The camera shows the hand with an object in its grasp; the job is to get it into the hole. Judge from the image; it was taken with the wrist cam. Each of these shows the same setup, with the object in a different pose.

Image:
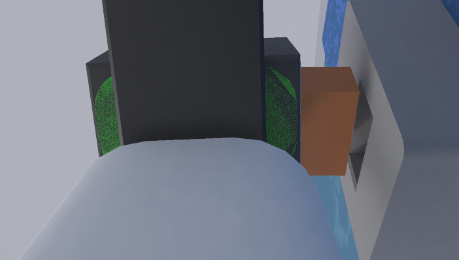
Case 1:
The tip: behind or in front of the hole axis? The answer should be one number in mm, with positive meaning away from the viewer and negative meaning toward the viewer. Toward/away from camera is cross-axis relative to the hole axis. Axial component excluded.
-3.4
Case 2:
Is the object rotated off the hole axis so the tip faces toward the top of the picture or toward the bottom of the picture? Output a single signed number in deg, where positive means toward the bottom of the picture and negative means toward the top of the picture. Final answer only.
3
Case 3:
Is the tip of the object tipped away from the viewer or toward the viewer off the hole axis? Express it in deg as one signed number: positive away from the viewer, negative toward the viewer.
-1
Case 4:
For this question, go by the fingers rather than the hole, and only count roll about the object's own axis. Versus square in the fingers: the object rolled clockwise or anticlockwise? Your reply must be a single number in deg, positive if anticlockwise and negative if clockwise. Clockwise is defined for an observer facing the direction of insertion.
-18
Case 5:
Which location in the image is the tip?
[347, 122]
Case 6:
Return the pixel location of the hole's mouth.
[357, 137]
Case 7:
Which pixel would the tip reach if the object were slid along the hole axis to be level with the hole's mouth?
[359, 122]
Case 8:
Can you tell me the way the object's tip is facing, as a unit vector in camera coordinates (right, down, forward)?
[1.00, 0.01, -0.03]

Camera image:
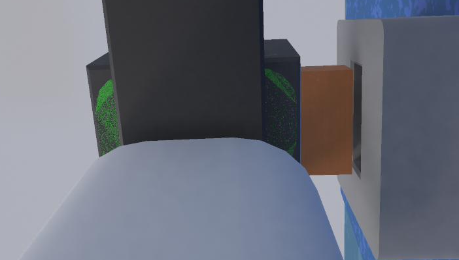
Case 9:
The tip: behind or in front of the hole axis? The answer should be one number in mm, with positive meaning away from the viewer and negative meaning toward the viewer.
0.0
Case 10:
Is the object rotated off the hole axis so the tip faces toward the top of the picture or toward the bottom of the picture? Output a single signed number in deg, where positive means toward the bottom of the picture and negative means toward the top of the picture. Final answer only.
0
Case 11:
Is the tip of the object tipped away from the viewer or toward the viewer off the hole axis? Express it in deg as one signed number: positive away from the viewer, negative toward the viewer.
0
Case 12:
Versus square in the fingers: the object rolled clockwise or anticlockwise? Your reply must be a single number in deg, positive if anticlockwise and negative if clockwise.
6
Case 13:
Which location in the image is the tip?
[348, 118]
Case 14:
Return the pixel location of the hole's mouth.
[355, 117]
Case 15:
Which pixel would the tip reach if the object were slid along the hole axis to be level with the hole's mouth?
[355, 117]
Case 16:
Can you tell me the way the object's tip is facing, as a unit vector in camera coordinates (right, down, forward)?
[1.00, -0.03, -0.07]

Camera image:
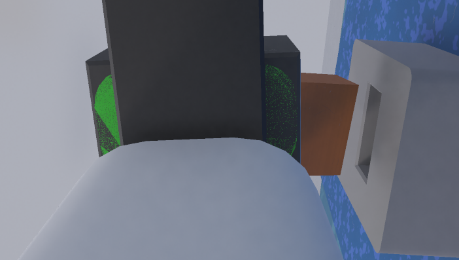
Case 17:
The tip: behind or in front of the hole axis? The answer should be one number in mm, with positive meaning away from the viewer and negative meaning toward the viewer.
-11.6
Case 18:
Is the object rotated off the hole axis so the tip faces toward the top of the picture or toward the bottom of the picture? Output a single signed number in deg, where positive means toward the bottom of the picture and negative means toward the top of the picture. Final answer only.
-2
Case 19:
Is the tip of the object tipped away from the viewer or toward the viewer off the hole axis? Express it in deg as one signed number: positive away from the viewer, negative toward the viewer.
18
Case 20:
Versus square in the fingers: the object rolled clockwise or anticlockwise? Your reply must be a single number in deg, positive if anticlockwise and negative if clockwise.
-2
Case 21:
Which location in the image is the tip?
[338, 124]
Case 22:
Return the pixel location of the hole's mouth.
[367, 132]
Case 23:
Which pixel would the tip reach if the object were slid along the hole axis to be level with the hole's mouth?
[377, 126]
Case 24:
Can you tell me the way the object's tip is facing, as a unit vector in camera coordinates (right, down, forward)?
[0.94, 0.02, 0.33]

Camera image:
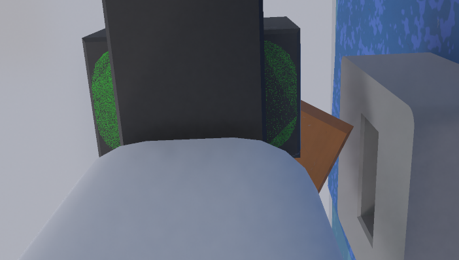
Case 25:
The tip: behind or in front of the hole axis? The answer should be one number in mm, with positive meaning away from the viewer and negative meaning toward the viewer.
2.5
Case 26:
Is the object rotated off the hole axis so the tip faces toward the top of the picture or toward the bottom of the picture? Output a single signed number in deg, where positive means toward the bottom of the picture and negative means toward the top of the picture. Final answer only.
31
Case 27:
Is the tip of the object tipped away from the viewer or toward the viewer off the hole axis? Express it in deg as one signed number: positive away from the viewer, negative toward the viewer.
-13
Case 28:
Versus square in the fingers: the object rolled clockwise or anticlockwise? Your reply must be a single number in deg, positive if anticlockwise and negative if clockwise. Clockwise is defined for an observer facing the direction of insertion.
11
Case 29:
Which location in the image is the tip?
[326, 177]
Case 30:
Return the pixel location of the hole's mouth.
[366, 178]
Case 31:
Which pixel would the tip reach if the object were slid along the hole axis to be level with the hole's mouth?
[364, 175]
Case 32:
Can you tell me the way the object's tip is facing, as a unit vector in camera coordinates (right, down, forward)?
[0.85, 0.45, -0.28]

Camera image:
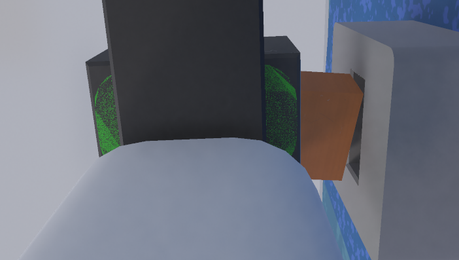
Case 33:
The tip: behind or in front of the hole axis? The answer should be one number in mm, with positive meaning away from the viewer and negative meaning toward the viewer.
-0.1
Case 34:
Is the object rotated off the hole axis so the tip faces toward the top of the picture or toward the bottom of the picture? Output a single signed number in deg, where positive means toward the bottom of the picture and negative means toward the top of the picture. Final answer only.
4
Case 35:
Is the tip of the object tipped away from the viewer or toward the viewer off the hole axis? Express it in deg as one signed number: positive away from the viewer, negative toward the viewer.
5
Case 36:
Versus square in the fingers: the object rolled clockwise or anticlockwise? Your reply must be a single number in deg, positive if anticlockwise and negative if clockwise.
-12
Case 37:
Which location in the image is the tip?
[345, 127]
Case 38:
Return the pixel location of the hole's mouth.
[354, 126]
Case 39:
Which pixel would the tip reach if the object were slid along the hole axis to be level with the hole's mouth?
[354, 127]
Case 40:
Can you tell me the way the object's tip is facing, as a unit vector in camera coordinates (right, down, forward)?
[0.99, 0.05, 0.09]

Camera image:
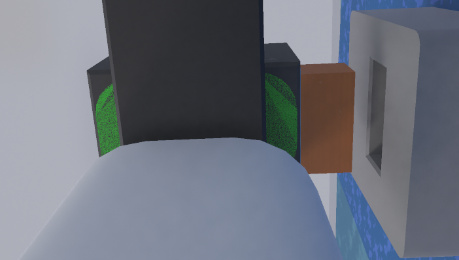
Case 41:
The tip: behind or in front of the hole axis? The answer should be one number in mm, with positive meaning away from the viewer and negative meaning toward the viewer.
0.0
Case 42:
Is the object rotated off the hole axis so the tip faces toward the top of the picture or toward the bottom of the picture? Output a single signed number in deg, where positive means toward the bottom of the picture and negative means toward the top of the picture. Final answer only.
0
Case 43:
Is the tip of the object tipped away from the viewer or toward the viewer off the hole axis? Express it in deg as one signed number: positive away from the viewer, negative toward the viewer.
0
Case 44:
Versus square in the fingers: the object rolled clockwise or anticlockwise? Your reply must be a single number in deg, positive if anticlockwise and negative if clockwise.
0
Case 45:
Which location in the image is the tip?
[347, 116]
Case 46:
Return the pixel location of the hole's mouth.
[375, 115]
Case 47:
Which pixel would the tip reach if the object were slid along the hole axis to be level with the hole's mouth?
[375, 115]
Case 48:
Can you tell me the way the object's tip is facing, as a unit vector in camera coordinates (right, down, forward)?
[1.00, -0.04, -0.01]

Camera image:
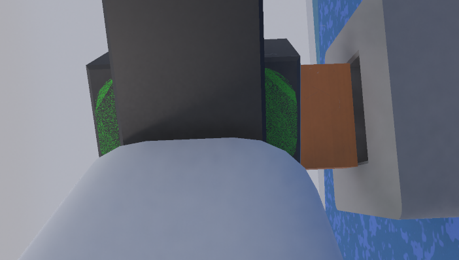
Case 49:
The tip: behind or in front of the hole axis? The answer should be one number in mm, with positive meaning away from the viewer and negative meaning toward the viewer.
0.6
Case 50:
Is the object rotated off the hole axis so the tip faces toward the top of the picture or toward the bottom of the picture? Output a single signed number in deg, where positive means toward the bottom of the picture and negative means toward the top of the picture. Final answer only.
0
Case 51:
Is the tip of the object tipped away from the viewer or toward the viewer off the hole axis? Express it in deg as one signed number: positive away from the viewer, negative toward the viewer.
0
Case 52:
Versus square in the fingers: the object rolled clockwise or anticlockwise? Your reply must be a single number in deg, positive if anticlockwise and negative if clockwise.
26
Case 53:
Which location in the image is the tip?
[347, 117]
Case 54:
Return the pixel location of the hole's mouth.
[355, 110]
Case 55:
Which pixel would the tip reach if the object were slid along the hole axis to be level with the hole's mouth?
[355, 117]
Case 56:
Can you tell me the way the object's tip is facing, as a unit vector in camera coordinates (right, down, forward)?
[1.00, -0.04, 0.03]

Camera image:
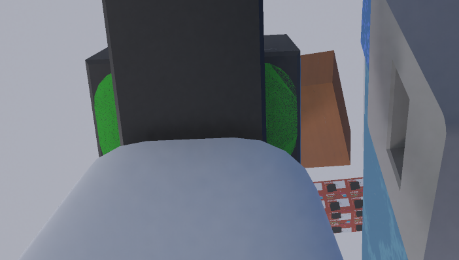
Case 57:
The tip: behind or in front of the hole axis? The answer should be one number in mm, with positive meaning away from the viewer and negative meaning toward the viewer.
2.0
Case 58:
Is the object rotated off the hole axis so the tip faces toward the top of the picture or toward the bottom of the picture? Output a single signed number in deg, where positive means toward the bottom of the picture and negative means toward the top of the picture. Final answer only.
1
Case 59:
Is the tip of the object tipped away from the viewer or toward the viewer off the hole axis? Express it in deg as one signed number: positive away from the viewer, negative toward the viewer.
-13
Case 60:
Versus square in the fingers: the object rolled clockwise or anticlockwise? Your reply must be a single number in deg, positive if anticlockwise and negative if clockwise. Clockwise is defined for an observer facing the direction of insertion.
-25
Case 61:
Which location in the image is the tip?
[342, 109]
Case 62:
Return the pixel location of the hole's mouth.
[396, 127]
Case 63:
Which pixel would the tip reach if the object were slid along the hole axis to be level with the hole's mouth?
[391, 103]
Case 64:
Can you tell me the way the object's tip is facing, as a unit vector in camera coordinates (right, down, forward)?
[0.94, -0.10, -0.34]
